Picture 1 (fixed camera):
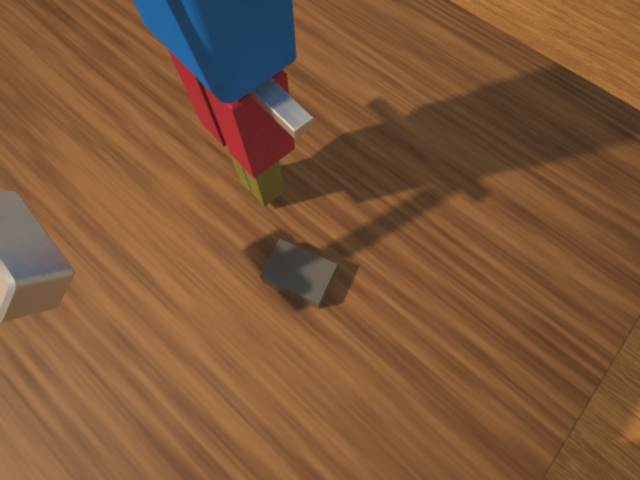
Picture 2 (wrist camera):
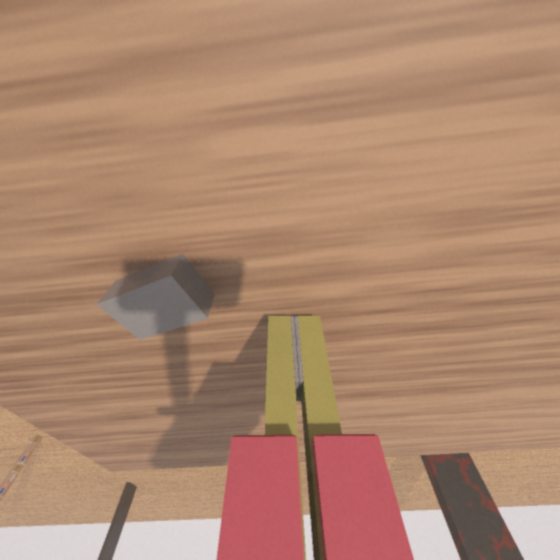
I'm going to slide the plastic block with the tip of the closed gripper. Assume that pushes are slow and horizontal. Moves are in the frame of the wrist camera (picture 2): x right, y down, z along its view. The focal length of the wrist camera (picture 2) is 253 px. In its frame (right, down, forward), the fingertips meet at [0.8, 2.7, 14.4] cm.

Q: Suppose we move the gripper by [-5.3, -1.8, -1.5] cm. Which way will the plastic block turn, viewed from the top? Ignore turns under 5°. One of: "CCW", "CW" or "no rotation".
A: CCW
